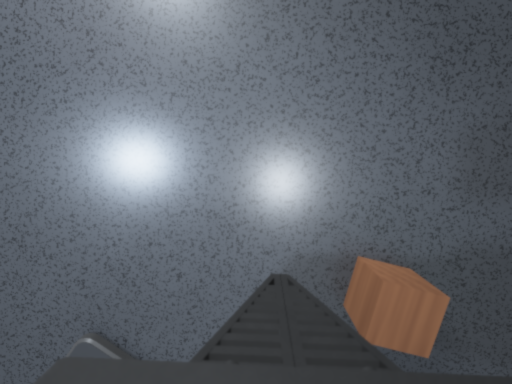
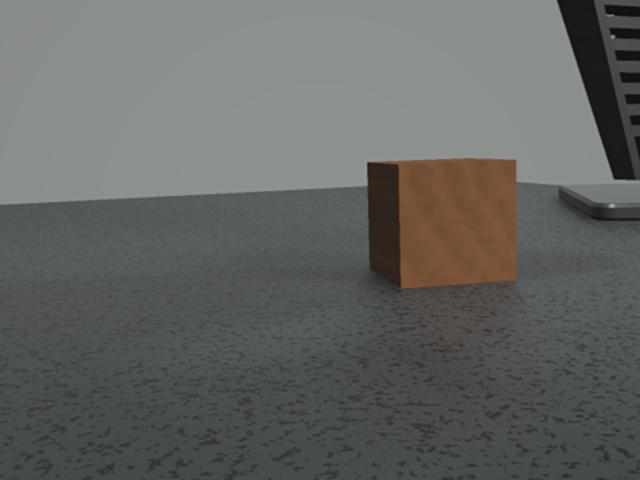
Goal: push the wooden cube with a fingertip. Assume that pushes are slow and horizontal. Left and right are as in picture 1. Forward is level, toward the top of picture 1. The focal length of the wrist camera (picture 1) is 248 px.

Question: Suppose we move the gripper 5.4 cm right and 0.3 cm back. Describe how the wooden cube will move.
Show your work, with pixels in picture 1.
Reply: The push goes from (279, 281) to (380, 288).
In picture 1, it goes mostly right.
The center of mass is at (389, 301). Projected to the push's height, it's at (397, 310).
The push's line passes above the center of mass.
Pushing right, above the center of mass, turns it clockwise.
Answer: It slides, and turns clockwise by about 15° (seen from above).

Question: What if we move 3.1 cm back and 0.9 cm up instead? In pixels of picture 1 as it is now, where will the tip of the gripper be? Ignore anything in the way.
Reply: (280, 346)
